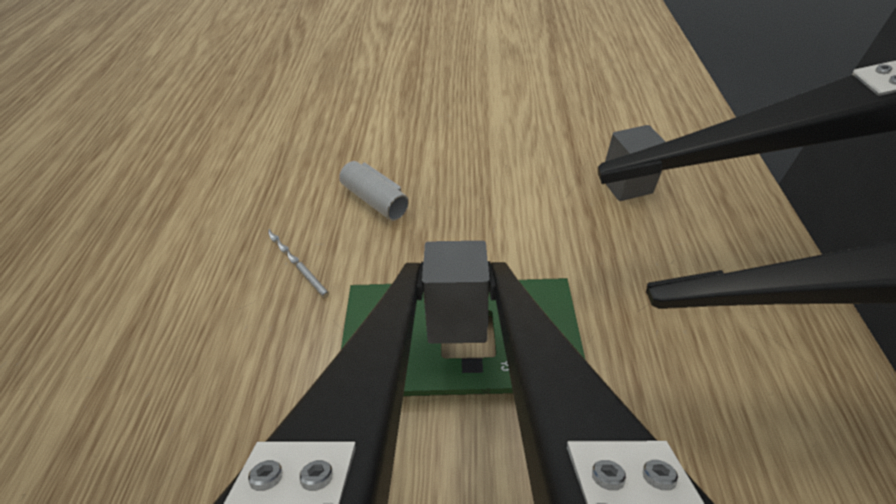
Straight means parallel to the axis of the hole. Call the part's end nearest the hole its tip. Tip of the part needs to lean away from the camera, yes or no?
Yes
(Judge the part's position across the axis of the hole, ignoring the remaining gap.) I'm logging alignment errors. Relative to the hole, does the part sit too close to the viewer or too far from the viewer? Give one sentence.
It sits too close to the viewer.
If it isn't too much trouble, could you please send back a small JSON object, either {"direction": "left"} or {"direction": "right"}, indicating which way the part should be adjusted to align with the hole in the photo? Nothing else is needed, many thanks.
{"direction": "right"}
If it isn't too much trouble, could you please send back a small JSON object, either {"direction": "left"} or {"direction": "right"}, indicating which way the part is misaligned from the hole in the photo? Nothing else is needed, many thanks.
{"direction": "left"}
